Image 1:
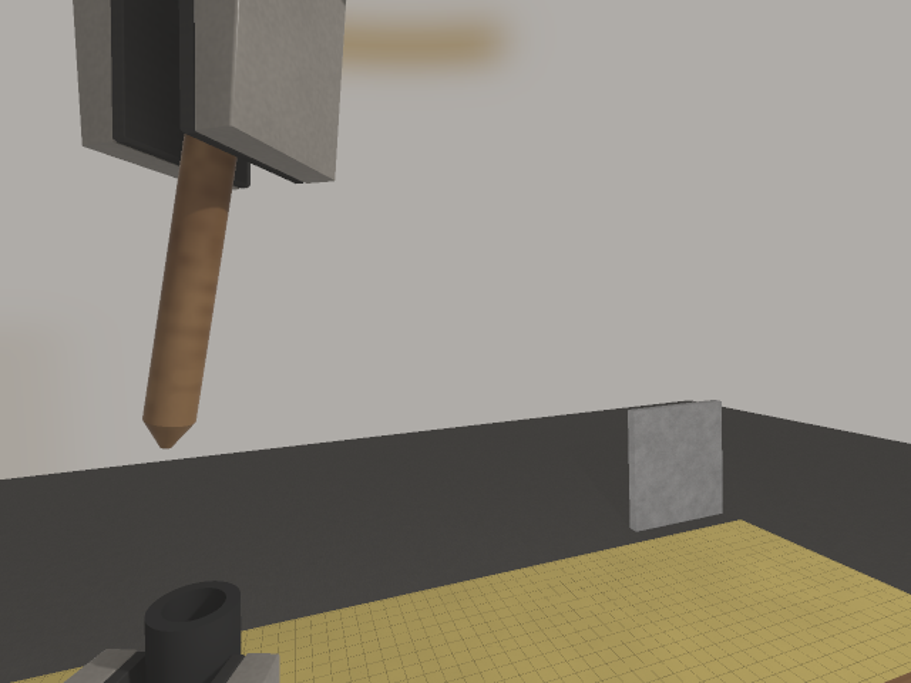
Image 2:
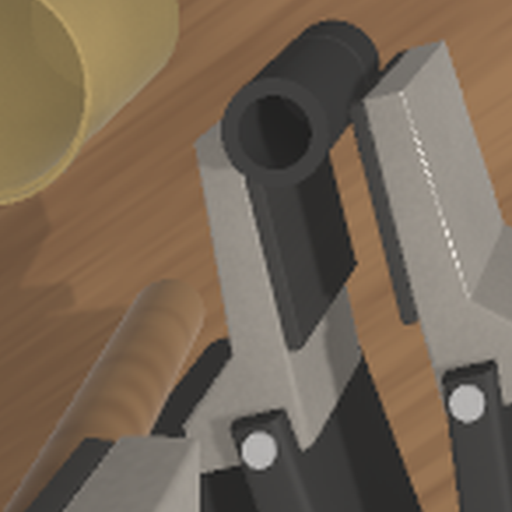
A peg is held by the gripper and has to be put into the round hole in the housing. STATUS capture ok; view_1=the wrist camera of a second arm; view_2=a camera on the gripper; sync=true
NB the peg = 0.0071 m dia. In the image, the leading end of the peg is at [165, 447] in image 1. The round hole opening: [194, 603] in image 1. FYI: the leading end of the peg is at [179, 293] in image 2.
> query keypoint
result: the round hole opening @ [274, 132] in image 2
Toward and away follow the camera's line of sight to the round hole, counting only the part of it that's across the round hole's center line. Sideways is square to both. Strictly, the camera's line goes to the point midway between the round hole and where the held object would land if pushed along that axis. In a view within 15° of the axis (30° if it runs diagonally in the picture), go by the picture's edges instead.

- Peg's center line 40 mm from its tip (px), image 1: [205, 182]
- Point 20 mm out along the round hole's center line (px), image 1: [192, 484]
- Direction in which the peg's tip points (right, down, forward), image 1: [-0.19, 0.98, 0.06]
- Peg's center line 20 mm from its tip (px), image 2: [115, 410]
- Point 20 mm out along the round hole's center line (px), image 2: [206, 207]
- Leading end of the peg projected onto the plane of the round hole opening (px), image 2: [278, 173]
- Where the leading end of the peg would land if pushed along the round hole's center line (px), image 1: [169, 623]
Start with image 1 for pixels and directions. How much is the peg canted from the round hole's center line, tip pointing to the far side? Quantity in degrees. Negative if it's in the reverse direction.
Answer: 6
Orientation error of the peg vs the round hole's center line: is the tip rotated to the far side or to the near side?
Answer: Far side
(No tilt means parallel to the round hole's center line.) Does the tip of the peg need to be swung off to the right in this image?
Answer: Yes.
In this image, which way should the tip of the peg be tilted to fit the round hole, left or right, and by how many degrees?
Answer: Right, 8 degrees
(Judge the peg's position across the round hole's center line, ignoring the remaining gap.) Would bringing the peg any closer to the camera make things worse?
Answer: Yes
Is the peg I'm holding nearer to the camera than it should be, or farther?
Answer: It's nearer than it should be.
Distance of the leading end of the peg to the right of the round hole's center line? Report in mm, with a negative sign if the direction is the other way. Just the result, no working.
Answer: -3.5
